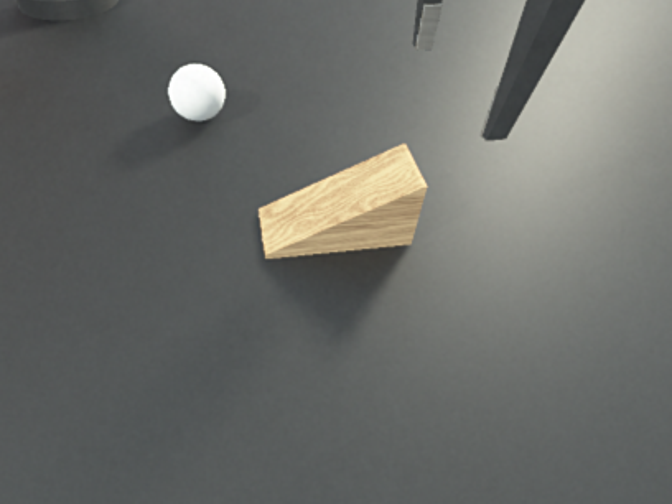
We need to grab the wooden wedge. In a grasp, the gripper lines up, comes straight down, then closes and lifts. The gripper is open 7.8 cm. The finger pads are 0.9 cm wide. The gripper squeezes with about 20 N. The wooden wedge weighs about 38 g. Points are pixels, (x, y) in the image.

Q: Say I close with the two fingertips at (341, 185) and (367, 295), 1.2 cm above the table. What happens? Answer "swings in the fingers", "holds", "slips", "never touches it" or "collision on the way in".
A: holds
